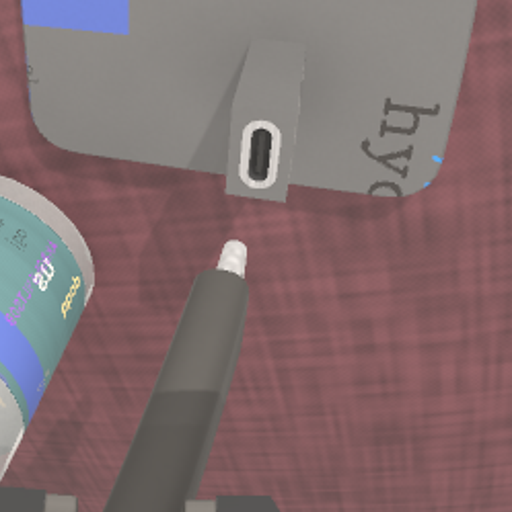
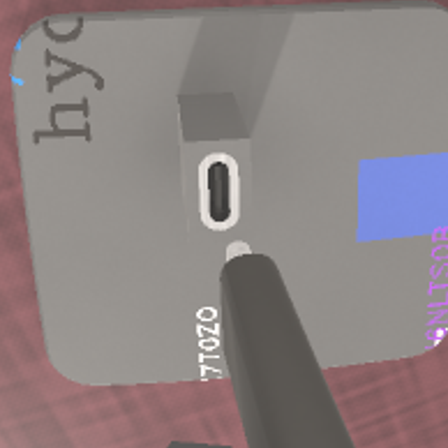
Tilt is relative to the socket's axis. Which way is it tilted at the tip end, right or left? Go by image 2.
left
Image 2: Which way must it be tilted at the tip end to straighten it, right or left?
right
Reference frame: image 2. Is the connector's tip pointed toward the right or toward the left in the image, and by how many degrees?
Toward the left, 2°
